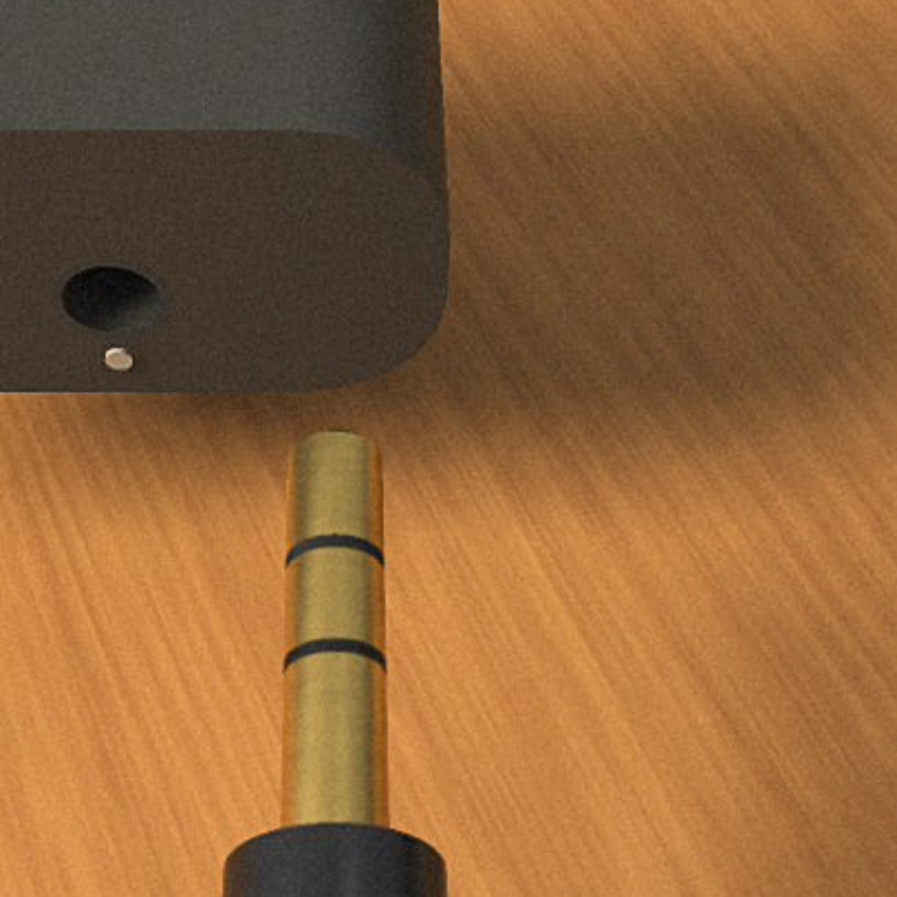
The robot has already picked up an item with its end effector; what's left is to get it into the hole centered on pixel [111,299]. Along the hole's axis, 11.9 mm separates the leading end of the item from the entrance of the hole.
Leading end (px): (334, 448)
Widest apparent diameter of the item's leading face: 66 px
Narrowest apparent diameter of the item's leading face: 39 px
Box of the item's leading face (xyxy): [302, 429, 367, 468]
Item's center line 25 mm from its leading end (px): (334, 791)
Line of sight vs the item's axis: 53 degrees
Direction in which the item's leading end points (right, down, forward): [0.00, -0.77, 0.64]
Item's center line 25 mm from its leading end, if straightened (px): (334, 791)
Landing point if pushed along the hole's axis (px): (334, 314)

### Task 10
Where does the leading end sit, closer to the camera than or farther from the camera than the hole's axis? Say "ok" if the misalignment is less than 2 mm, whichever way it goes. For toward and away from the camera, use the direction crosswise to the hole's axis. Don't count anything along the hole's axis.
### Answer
ok

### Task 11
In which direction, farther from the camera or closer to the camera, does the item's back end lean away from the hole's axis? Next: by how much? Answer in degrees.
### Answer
0 degrees
